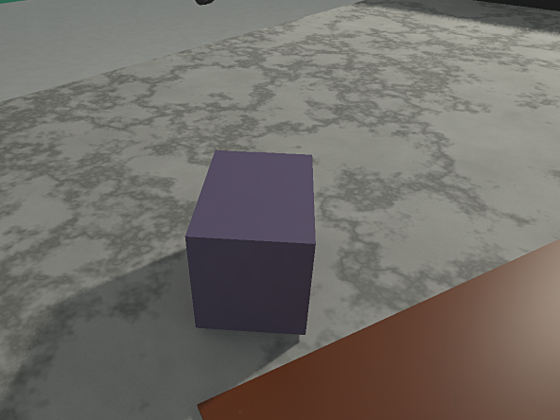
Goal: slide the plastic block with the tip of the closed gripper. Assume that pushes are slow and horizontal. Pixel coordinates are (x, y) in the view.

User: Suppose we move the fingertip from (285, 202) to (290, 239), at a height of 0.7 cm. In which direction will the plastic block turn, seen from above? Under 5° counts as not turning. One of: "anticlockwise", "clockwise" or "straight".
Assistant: clockwise
